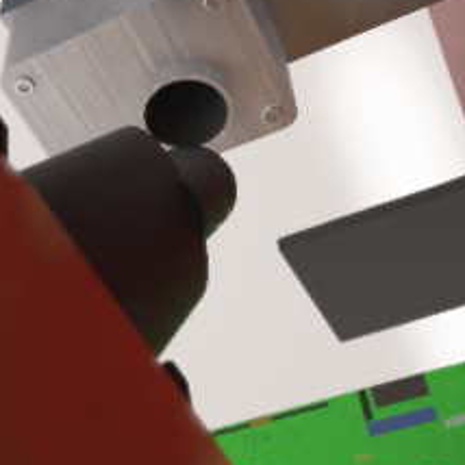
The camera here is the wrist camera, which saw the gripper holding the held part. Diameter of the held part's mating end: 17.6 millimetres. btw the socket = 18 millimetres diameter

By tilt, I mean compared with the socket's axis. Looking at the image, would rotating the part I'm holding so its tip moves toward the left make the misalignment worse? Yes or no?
No
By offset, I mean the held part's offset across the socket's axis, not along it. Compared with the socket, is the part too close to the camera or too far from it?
Too close
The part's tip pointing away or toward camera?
away
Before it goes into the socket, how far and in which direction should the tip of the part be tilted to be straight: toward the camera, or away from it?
27° toward the camera
